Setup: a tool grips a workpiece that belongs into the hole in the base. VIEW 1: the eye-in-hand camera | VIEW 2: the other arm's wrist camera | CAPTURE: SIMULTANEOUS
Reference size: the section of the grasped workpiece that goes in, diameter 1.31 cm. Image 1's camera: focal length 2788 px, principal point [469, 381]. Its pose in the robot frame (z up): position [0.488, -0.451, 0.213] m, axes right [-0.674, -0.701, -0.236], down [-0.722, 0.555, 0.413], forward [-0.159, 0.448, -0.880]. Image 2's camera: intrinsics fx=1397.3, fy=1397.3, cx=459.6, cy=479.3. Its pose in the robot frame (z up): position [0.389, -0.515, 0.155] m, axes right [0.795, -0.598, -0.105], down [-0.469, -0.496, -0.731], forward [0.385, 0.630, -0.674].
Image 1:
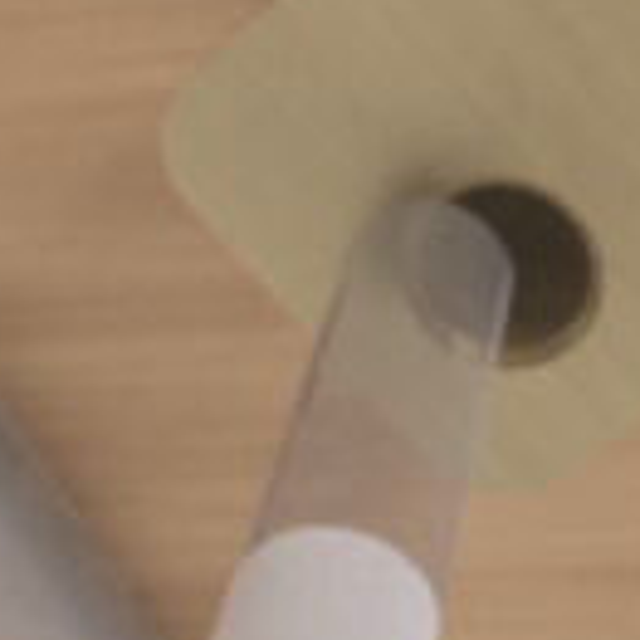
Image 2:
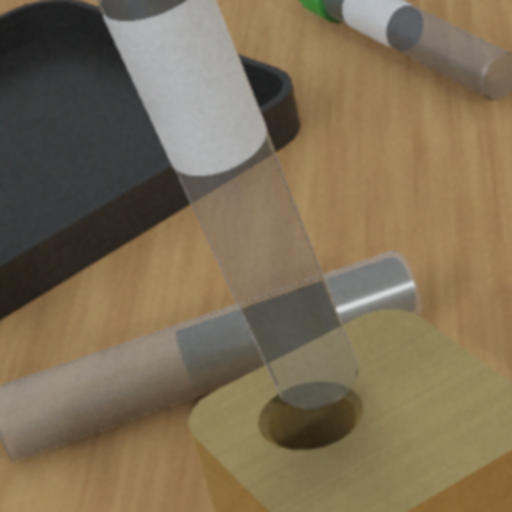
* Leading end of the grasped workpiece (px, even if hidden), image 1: [427, 269]
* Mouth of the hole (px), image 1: [499, 273]
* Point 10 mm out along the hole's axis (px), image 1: [469, 324]
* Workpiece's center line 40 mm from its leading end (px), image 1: [345, 571]
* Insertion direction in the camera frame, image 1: [0.24, -0.41, 0.88]
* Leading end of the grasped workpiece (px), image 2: [319, 380]
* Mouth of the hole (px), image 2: [310, 415]
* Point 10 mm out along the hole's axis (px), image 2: [298, 363]
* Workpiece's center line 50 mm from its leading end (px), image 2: [203, 109]
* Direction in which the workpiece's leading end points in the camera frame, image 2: [0.22, 0.64, 0.73]
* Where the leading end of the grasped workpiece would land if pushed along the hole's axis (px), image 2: [322, 394]
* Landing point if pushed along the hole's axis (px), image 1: [436, 256]
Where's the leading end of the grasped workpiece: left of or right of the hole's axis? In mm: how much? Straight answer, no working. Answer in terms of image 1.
Left, 5.0 mm
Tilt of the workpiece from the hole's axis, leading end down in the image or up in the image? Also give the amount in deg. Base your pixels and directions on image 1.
Up, 6°
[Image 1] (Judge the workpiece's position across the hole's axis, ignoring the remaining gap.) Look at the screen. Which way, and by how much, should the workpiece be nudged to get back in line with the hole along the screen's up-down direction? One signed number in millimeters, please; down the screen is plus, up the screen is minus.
+0.9 mm
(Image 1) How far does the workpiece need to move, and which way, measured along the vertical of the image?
0.9 mm toward the bottom
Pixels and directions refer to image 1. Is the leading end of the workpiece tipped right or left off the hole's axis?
Left
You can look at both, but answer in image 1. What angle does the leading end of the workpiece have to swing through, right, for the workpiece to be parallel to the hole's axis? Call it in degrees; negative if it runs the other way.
7
